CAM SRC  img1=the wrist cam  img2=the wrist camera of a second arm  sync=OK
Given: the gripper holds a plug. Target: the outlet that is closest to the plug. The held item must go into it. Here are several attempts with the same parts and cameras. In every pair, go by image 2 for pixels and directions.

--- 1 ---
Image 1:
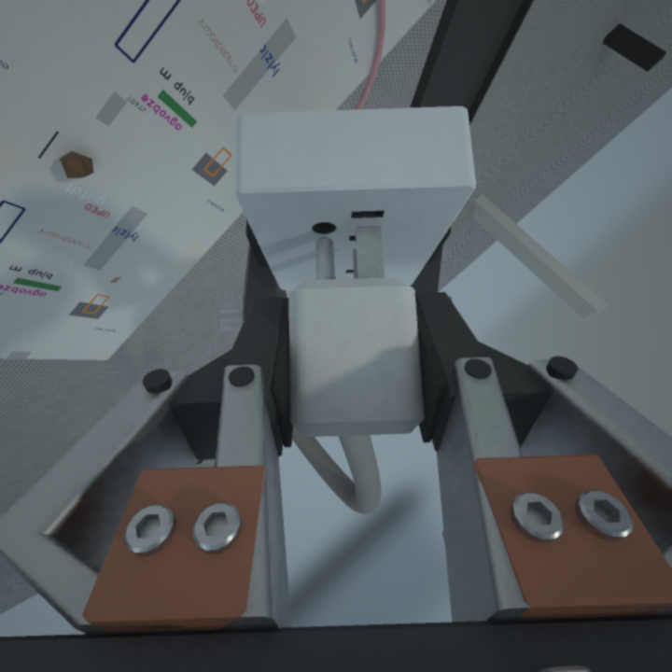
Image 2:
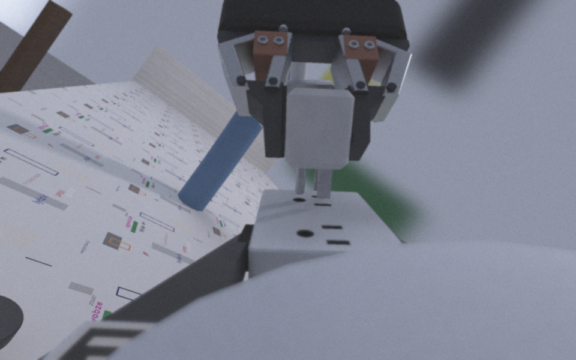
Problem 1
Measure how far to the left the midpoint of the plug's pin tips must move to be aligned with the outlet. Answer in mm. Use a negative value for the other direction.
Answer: 0
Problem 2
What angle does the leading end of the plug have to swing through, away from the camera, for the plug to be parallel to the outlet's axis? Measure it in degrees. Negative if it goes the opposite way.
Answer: 0
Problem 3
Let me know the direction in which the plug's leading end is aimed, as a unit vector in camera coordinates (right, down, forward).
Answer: [-0.04, 0.97, 0.25]
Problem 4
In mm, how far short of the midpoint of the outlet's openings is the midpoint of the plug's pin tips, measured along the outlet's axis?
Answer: 3 mm

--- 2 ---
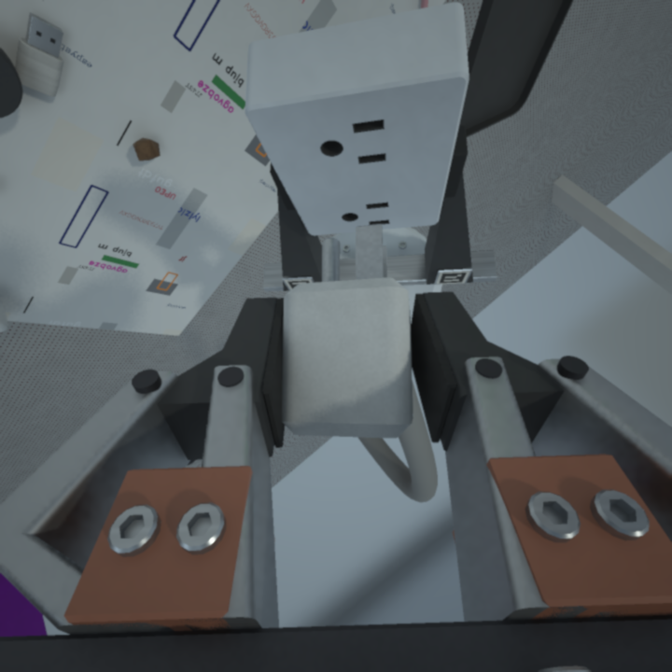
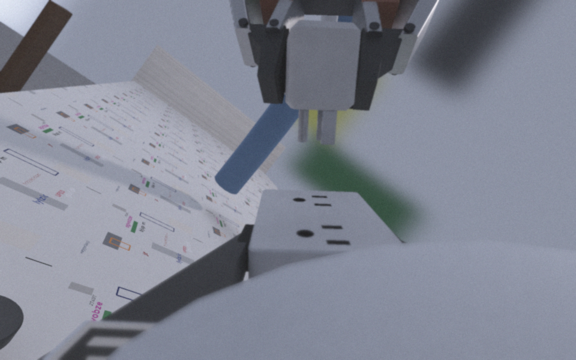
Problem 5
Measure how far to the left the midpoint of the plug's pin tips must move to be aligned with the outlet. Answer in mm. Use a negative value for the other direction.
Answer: 0
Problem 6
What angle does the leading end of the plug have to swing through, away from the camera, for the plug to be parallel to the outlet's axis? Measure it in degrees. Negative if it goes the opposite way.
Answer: -1
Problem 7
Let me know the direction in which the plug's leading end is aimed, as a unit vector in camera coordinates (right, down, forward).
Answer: [-0.03, 0.96, 0.27]
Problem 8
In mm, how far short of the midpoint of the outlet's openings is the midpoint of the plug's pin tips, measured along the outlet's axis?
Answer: 29 mm

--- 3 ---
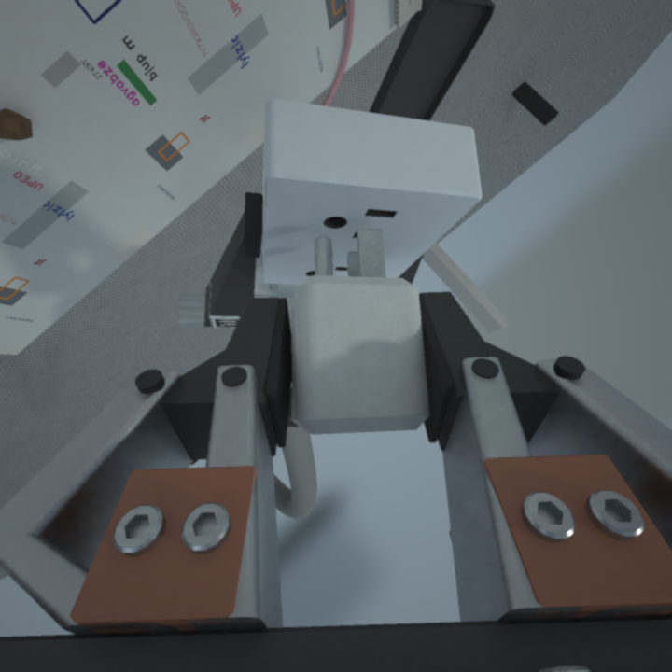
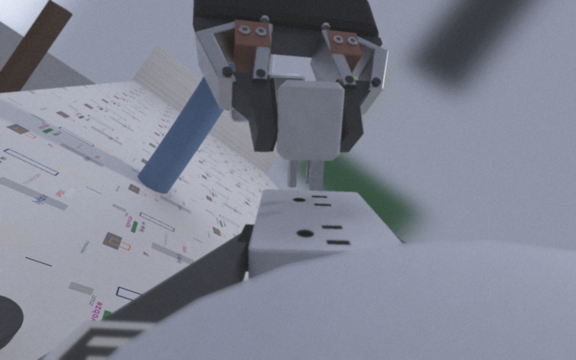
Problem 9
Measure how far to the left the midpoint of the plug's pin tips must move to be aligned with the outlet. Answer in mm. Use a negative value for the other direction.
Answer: -4
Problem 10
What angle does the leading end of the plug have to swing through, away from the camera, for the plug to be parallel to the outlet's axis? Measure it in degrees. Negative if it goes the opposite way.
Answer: 2
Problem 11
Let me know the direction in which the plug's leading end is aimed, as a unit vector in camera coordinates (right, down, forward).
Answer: [-0.04, 0.97, 0.22]
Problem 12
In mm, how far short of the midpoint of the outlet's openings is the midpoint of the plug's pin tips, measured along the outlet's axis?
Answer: 6 mm
